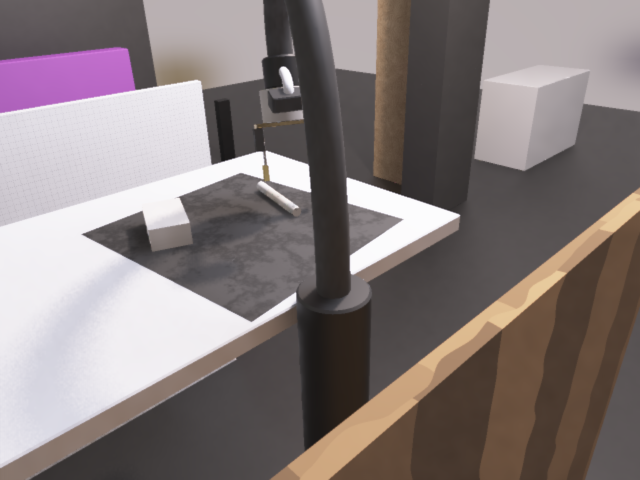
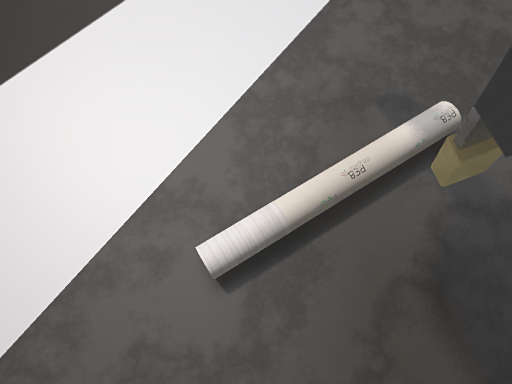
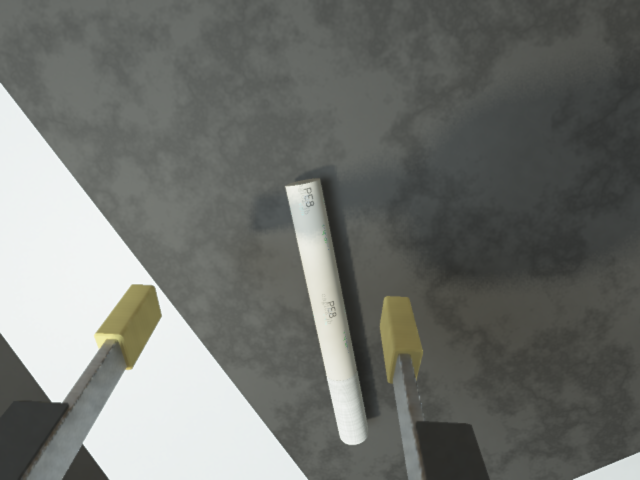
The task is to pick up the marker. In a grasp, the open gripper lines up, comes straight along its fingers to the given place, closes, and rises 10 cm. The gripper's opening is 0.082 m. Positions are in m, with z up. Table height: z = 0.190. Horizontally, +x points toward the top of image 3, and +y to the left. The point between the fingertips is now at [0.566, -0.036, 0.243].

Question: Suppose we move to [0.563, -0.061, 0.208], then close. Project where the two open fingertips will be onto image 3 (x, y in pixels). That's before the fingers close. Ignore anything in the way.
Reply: [245, 275] and [424, 284]

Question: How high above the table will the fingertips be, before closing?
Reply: 0.018 m

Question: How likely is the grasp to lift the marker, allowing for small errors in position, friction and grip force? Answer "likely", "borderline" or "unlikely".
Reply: unlikely

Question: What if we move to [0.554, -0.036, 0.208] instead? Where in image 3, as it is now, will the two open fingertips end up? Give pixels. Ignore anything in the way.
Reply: [195, 293] and [370, 301]

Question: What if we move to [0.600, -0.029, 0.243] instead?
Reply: [126, 210] and [364, 221]

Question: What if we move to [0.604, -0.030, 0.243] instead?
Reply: [127, 200] and [366, 211]
